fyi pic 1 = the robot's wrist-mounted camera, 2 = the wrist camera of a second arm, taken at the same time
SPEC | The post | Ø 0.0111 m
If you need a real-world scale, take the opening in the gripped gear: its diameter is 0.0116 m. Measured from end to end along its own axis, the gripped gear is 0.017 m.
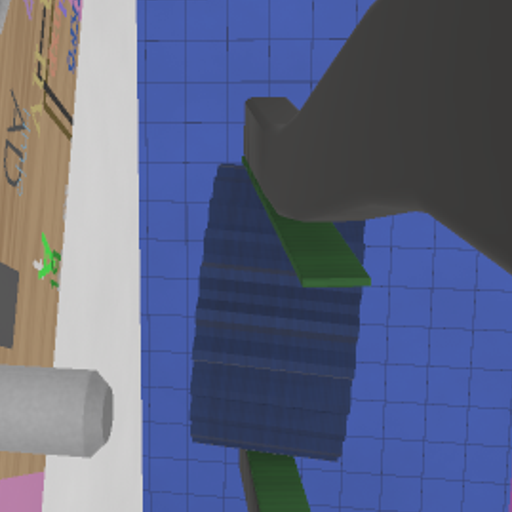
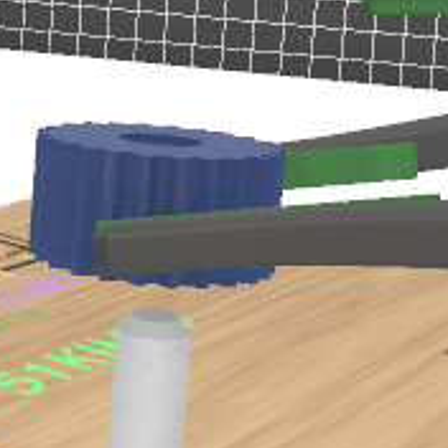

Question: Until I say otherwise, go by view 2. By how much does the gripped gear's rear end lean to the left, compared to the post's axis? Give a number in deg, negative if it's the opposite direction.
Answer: 0
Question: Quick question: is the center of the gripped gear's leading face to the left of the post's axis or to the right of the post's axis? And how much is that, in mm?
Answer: left, 1.2 mm
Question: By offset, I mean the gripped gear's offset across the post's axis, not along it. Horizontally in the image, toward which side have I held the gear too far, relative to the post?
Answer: The left.
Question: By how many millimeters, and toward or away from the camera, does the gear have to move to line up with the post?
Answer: 16.1 mm away from the camera.
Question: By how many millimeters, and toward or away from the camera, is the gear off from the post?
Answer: 16.1 mm toward the camera.
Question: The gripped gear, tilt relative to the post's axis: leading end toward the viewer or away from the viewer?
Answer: toward
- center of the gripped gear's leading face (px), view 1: (208, 300)
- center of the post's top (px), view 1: (108, 414)
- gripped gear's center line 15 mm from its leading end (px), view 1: (333, 314)
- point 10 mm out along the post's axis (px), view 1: (185, 419)
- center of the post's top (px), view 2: (155, 314)
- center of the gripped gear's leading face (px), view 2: (151, 259)
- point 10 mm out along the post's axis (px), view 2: (160, 249)
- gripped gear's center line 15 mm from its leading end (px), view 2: (159, 151)
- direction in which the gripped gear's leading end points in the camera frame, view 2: [-0.07, 0.99, 0.10]
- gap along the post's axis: 12.9 mm
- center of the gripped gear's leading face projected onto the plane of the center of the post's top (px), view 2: (144, 349)
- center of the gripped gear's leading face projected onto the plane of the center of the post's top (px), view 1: (104, 296)
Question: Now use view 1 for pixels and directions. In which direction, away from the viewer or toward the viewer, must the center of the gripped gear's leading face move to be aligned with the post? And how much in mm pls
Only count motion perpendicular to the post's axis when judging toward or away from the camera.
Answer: away, 6.6 mm
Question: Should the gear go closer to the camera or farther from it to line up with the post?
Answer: Farther
